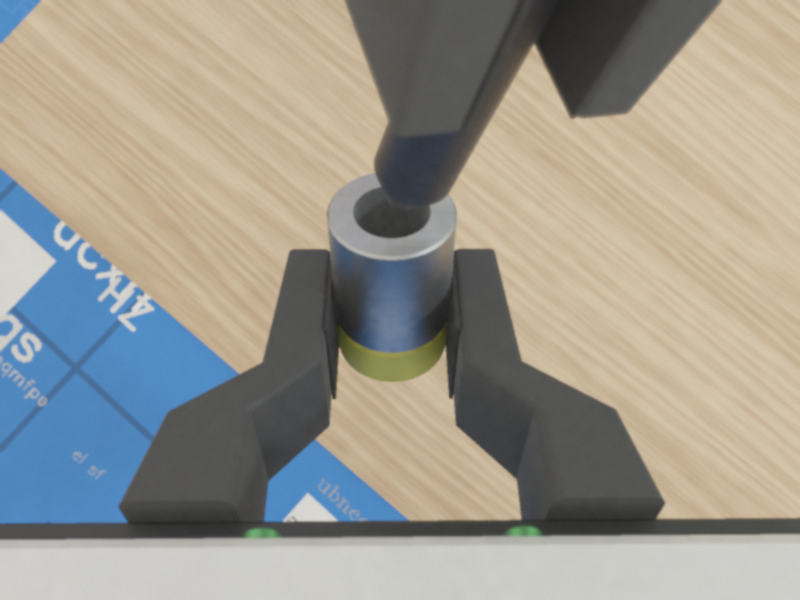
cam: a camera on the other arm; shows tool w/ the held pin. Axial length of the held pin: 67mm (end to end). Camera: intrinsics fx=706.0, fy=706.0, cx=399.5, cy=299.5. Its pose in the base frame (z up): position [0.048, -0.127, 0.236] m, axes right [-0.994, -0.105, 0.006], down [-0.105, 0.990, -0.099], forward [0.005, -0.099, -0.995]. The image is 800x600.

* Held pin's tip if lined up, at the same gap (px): (391, 181)
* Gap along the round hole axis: 6 mm
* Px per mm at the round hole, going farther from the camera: 4.1
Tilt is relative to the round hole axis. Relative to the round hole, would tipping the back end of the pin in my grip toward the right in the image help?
No
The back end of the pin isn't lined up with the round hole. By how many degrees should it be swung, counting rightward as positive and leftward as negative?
-15°
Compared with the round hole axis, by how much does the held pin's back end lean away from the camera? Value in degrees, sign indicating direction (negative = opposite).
-13
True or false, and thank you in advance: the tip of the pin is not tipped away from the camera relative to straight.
False
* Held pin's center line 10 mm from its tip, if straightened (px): (400, 146)
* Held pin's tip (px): (400, 199)
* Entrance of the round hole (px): (391, 211)
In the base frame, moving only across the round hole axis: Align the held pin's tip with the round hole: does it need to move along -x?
No
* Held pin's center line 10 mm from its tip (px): (419, 159)
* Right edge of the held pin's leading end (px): (413, 201)
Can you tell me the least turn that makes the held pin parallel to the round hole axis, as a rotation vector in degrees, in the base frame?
[11, 14, 9]
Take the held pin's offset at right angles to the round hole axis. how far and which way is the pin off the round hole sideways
1 mm right
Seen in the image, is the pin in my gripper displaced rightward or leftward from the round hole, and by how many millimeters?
Rightward, 1 mm
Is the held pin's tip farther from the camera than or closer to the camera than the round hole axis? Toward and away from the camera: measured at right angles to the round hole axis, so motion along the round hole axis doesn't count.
Closer
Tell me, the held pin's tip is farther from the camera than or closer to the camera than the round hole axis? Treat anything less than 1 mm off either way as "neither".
Closer
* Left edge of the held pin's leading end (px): (387, 197)
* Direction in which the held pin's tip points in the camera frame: [-0.27, 0.45, 0.85]
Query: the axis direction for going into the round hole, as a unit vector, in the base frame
[-0.06, 0.57, -0.82]
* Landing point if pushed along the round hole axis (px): (400, 229)
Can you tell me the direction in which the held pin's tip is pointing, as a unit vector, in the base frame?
[0.23, 0.39, -0.89]
